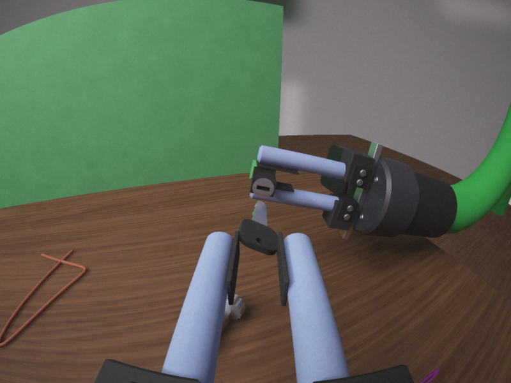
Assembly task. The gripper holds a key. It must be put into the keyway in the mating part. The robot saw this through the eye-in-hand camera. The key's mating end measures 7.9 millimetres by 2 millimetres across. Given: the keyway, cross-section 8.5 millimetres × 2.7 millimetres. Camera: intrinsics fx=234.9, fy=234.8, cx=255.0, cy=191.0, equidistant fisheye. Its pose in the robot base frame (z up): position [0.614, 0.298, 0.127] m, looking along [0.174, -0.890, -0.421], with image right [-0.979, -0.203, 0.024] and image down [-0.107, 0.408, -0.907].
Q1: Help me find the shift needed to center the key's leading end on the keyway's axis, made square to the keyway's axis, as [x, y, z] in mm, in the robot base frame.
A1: [-2.0, -0.5, 4.2]
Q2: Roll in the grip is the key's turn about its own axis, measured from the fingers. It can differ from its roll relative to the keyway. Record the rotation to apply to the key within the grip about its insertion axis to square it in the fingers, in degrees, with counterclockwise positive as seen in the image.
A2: +25°
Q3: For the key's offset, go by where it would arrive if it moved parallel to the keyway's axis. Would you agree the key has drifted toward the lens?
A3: No
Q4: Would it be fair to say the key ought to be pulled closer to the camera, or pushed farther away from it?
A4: pulled
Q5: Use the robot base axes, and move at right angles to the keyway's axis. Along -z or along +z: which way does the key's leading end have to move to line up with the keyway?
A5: +z
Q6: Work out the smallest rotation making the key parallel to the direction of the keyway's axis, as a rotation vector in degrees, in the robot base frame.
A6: [0, 0, 0]
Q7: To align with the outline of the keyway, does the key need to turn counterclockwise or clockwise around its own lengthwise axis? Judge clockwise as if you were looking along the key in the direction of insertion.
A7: counterclockwise
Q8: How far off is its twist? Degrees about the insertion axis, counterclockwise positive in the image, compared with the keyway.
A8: -14
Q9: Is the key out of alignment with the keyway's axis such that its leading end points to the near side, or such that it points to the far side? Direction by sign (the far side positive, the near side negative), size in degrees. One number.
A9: 0
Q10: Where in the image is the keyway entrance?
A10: (263, 188)
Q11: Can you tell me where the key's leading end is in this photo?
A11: (259, 201)
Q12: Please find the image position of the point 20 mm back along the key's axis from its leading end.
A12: (259, 218)
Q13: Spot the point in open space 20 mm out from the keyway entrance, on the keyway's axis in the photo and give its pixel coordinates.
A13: (263, 201)
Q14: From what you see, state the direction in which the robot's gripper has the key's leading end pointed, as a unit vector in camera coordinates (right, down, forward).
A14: [0.02, -0.38, 0.92]
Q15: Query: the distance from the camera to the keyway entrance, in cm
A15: 15.0 cm
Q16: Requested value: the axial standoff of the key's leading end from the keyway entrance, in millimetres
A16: 11.8
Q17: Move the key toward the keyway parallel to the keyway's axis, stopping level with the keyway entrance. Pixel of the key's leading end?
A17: (259, 194)
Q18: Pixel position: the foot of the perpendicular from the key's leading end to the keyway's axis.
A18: (263, 195)
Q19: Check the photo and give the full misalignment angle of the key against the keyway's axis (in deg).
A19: 0
